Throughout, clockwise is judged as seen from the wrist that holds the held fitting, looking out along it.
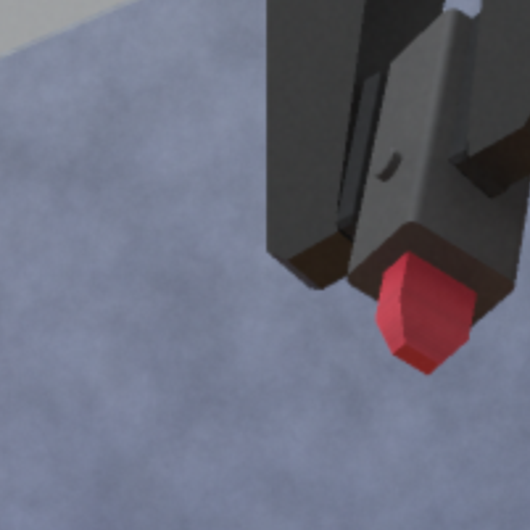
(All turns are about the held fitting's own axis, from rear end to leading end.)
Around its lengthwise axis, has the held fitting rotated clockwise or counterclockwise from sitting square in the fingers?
clockwise

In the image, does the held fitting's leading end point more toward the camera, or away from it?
toward
